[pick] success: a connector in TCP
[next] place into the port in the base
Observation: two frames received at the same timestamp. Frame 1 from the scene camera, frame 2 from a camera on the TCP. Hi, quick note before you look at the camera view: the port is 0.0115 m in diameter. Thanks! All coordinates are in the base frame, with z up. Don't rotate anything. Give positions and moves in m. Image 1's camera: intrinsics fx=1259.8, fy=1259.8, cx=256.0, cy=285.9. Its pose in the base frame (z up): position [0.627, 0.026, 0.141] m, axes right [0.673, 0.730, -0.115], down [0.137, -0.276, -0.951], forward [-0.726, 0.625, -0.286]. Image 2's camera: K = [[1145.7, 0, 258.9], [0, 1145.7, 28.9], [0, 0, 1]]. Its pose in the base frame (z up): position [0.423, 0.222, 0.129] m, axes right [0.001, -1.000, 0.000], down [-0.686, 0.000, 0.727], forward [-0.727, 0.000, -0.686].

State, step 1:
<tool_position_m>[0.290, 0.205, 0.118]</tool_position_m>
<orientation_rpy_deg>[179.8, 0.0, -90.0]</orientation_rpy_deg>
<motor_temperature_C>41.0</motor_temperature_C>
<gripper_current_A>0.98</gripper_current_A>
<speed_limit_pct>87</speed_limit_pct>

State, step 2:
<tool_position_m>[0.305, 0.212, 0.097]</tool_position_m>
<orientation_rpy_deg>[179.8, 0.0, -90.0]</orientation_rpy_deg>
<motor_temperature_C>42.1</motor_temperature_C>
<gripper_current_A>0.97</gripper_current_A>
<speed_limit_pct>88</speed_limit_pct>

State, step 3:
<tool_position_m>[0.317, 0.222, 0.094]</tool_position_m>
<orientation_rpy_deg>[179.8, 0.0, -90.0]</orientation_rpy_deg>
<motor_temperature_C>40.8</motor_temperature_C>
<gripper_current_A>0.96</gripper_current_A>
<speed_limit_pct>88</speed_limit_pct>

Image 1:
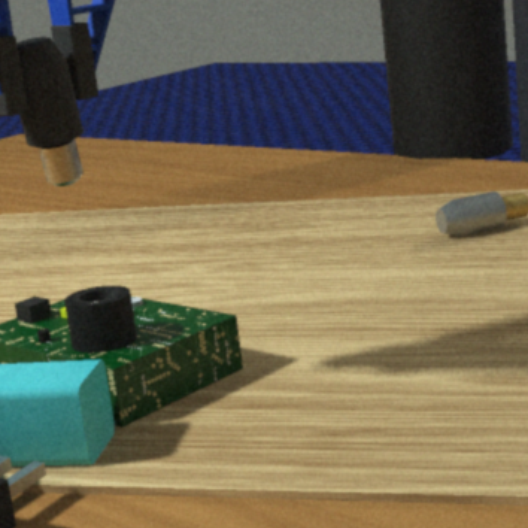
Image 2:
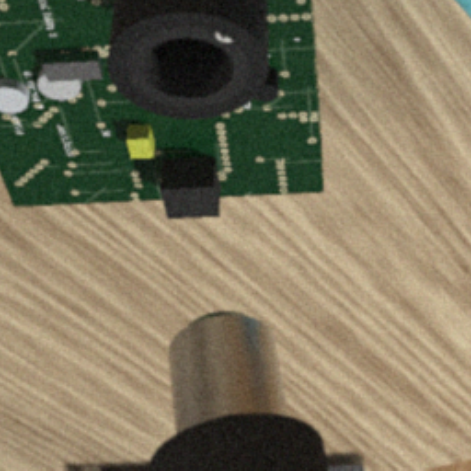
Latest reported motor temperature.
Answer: 40.8 C

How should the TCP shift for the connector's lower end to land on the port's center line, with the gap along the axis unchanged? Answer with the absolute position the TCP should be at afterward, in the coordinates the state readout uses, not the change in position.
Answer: [0.316, 0.227, 0.094]
